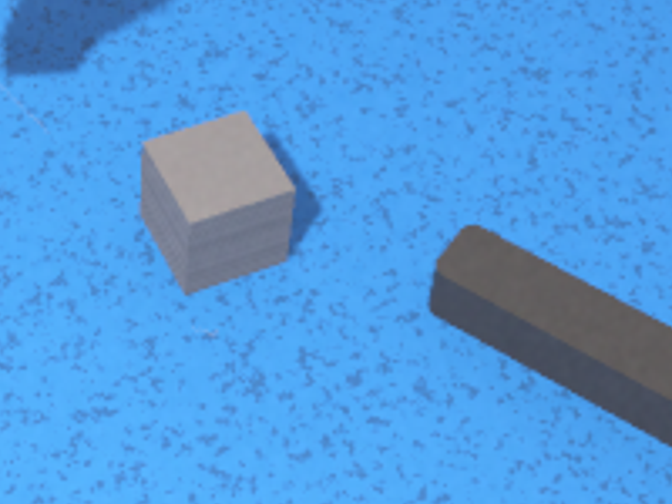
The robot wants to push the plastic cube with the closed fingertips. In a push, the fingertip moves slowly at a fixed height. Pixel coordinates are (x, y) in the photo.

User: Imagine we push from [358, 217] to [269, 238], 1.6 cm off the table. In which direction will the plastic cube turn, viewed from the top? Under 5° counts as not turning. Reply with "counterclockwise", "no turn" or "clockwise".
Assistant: clockwise

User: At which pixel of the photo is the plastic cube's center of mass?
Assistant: [215, 202]

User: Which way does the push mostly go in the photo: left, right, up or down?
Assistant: left
